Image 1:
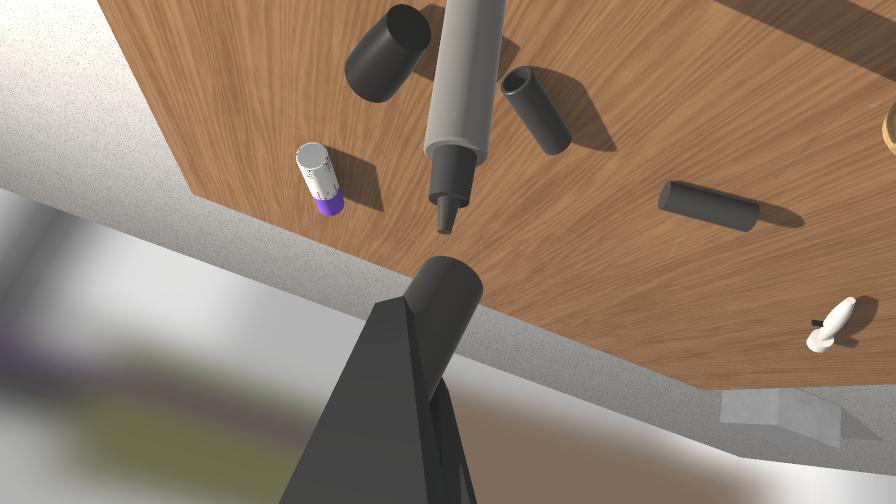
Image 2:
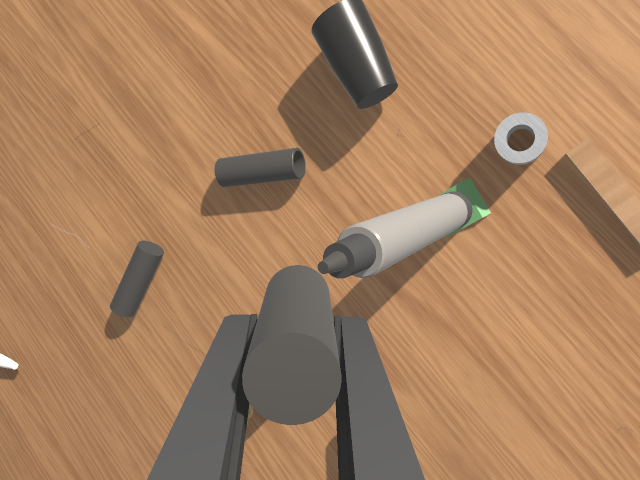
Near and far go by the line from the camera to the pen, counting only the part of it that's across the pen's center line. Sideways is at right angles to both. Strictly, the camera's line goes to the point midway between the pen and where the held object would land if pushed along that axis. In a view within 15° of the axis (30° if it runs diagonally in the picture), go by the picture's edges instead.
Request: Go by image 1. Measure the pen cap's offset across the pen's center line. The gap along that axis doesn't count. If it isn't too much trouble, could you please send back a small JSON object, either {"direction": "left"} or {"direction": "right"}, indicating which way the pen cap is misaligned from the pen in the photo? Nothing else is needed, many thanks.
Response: {"direction": "right"}

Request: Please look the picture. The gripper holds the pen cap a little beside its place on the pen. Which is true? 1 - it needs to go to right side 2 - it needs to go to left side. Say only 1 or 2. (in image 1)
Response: 2

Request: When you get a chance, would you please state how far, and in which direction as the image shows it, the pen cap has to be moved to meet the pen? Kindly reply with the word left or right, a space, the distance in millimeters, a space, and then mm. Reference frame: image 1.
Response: left 3.3 mm

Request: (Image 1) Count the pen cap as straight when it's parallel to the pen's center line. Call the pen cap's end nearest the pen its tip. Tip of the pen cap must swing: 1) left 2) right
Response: 1

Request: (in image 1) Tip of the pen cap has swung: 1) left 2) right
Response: 2

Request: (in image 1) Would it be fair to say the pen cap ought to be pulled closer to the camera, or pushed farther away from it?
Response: pushed

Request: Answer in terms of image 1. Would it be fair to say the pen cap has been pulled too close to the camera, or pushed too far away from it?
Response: pulled

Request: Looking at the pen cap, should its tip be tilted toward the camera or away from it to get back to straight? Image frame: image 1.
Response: toward

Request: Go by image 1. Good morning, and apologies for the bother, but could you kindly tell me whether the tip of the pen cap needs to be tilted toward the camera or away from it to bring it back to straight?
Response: Toward
